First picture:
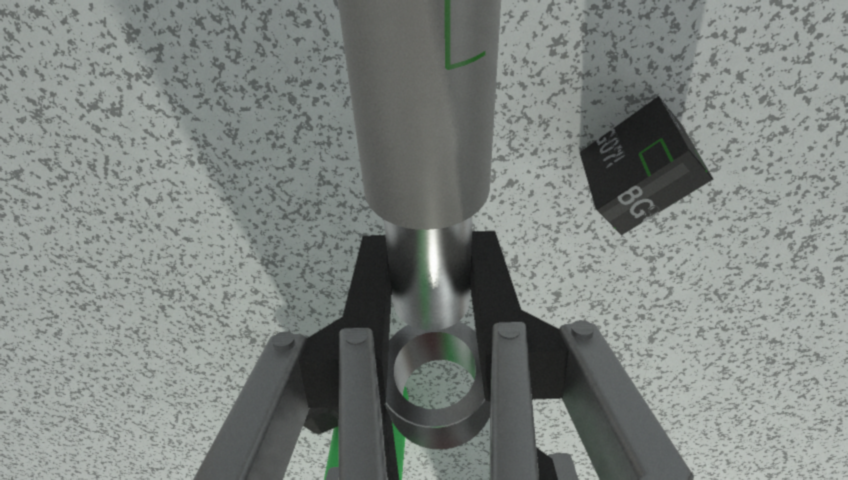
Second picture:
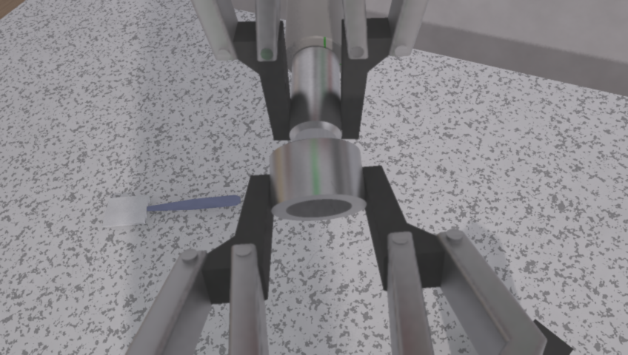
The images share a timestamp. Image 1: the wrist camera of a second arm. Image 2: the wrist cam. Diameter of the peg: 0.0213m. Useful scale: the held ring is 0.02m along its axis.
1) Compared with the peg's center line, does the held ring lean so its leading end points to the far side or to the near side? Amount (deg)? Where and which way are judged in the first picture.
Near side, 8 degrees
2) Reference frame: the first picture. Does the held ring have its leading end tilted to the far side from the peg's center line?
No
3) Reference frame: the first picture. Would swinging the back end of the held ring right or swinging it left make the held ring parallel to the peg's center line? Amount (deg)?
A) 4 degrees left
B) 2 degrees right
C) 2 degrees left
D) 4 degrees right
A
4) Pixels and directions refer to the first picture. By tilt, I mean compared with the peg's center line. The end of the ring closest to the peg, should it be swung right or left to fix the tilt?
It should be swung right.
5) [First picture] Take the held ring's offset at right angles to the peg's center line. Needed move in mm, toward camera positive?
-11.8 mm
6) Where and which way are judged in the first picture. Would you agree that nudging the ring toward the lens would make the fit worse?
Yes
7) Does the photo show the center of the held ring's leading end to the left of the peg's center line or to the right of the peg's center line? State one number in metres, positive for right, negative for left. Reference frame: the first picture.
0.0002
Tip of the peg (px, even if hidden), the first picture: x=431, y=303
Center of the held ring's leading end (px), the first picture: x=434, y=368
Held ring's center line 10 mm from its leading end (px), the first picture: x=437, y=382
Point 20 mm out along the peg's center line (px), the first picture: x=433, y=344
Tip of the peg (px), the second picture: x=315, y=140
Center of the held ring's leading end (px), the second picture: x=314, y=156
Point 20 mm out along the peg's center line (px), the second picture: x=315, y=183
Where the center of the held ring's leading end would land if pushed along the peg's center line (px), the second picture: x=315, y=123
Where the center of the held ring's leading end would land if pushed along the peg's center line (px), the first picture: x=433, y=338
